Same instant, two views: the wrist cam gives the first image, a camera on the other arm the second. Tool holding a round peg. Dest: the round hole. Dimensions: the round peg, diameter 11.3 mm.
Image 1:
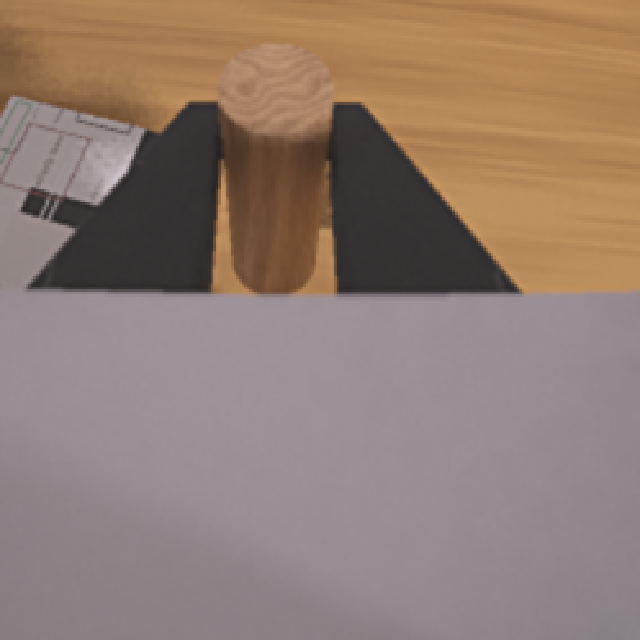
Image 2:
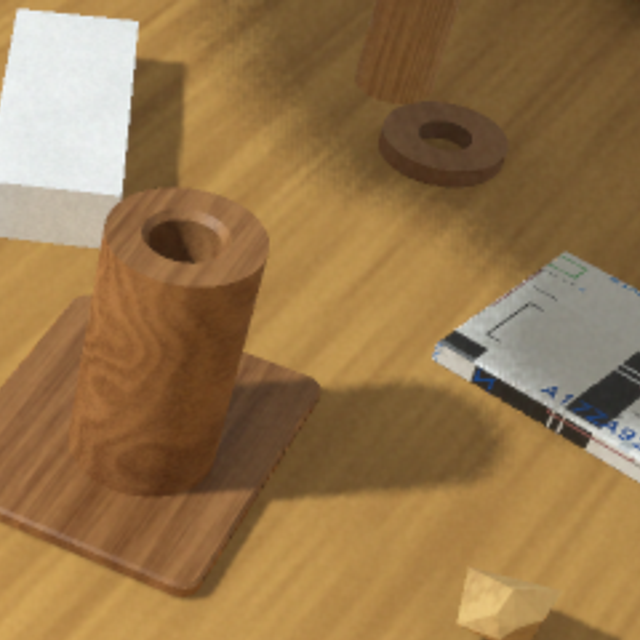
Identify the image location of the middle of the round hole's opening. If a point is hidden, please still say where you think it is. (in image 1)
(354, 462)
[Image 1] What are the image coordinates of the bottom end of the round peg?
(274, 259)
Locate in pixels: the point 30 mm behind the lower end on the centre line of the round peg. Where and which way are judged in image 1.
(275, 135)
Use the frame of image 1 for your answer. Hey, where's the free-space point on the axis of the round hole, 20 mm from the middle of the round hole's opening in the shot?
(367, 432)
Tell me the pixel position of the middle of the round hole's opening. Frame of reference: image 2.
(186, 235)
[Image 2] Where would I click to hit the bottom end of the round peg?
(393, 82)
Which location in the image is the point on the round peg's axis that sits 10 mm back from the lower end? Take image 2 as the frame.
(412, 20)
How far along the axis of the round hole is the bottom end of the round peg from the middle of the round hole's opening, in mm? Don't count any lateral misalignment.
28.5 mm
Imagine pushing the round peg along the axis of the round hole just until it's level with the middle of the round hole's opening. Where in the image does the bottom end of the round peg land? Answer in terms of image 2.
(345, 242)
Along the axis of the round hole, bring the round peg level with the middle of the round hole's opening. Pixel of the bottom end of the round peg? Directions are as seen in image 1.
(273, 333)
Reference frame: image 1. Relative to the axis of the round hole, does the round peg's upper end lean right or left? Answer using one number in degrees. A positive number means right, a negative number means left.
0
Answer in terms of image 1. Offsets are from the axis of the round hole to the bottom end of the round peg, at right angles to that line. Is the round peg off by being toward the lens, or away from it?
Away from the lens, 19.7 mm.
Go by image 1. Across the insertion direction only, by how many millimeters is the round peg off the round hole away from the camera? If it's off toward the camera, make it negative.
+19.7 mm
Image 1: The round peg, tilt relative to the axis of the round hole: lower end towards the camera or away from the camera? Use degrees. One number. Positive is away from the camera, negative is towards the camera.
0
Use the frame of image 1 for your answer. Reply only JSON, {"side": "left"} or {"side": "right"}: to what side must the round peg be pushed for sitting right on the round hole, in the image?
{"side": "right"}
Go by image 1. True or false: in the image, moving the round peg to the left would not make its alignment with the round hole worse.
False
